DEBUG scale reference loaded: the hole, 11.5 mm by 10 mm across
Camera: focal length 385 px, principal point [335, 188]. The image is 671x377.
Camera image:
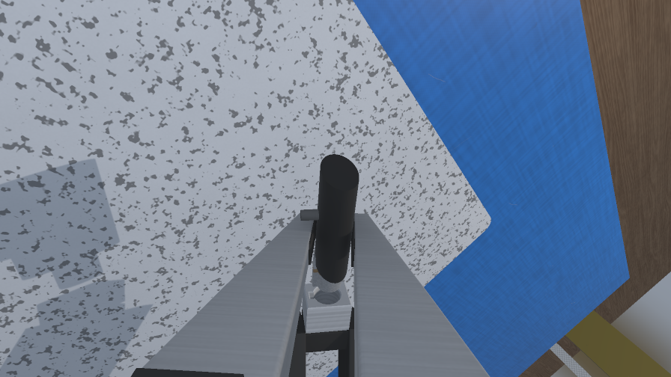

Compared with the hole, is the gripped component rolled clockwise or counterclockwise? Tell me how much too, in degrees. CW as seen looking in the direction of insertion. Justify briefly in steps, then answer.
Across its tip, its midline runs from [314, 284] to [342, 282]
Matched to the hole, that would run from [314, 284] to [342, 282]
So it's rolled about 0°
Answer: 0°
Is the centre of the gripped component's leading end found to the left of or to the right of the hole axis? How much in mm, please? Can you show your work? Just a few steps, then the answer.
Tip at [328, 283], hole at [327, 294]
Gap along the axis ≈ 5.2 mm
Pushed straight in, it lands at [327, 293]
Its miss has a component of 0.5 px right
Scale that way ≈ 2.66 px/mm
Offset = 0.5 / 2.66 = 0.2 mm
Answer: Right, 0.2 mm
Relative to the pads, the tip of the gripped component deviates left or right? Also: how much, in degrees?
Left, 3°
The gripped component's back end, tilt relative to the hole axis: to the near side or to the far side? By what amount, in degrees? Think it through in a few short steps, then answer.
If it were straight, the gripped component would be seen about 49° from end-on
It's seen about 42° from end-on
Its back end leans 49 - 42 = 7° to the near side, so its tip points to the far side
Answer: Near side, 7°
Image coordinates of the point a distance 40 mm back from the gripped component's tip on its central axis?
[337, 194]
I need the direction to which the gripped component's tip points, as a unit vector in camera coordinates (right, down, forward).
[-0.08, 0.83, 0.55]
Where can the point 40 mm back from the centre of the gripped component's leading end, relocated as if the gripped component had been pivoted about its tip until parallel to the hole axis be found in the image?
[337, 187]
